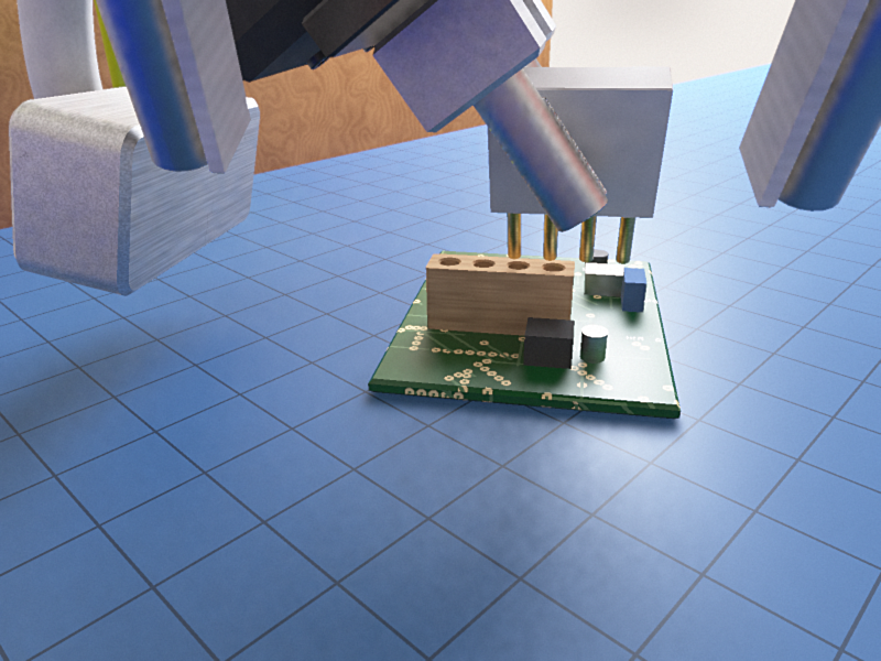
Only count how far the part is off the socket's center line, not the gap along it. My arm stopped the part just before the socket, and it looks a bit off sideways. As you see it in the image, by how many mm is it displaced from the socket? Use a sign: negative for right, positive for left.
-15.1 mm
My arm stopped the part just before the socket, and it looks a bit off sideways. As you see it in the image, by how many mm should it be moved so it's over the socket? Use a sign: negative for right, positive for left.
+15.1 mm
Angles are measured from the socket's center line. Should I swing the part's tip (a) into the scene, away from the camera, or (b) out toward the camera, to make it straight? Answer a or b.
b
